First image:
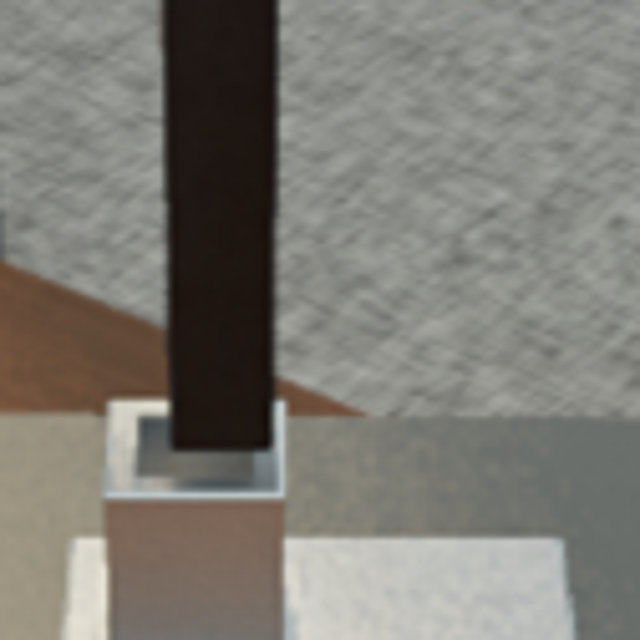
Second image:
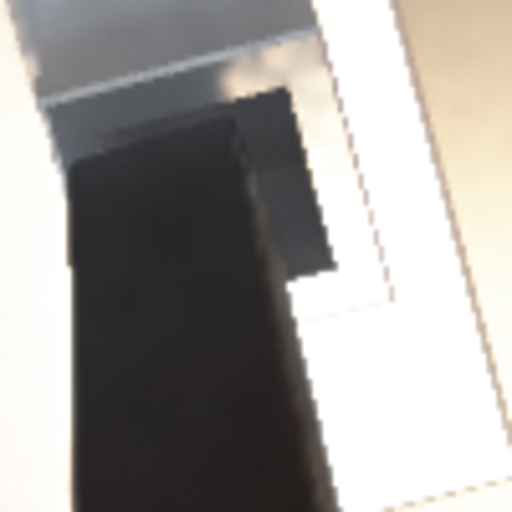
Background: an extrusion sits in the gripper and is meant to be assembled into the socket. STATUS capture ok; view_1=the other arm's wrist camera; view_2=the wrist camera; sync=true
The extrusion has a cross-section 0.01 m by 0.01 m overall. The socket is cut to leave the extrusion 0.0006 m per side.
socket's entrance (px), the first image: (195, 445)
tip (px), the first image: (221, 422)
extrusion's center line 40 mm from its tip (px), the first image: (219, 35)
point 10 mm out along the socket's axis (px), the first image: (194, 355)
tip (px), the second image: (175, 220)
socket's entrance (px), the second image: (217, 202)
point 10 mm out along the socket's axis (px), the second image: (228, 263)
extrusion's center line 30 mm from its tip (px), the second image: (204, 443)
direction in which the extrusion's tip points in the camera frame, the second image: [0.04, -0.12, 0.99]
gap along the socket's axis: 2.9 mm
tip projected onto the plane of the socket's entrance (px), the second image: (173, 203)
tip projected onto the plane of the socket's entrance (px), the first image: (221, 448)

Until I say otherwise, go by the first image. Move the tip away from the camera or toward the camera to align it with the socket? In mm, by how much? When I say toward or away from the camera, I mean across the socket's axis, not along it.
away, 0.6 mm

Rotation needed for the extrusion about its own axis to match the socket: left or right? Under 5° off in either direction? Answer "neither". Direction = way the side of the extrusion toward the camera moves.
neither

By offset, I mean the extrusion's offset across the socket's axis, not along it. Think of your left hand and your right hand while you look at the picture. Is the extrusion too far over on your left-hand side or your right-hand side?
It's too far over on the right-hand side.

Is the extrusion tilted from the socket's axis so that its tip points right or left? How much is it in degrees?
0°
